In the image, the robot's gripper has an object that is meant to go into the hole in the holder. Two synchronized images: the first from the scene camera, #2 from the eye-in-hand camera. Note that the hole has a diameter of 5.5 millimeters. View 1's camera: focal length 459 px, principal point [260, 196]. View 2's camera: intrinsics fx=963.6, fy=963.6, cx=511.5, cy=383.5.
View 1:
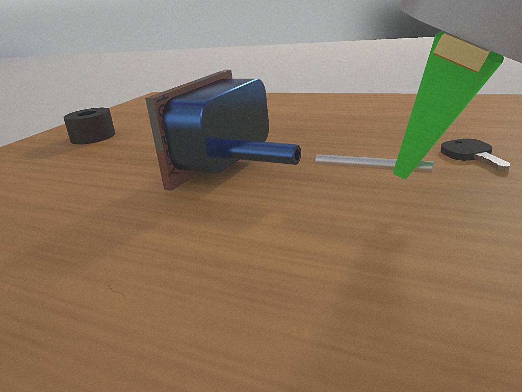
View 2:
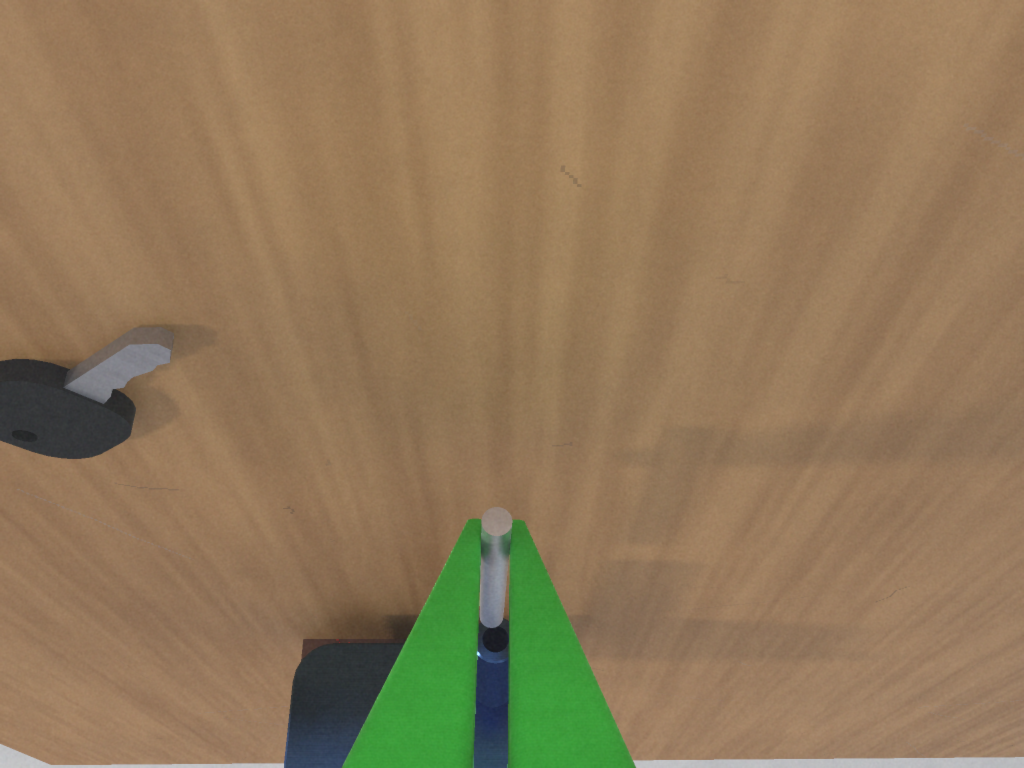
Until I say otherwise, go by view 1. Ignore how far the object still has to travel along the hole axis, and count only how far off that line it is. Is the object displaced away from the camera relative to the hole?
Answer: Yes
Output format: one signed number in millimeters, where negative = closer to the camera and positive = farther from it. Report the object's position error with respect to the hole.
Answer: 1.6
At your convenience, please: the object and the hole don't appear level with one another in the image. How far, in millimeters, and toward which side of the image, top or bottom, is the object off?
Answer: Toward the bottom, 1.4 mm
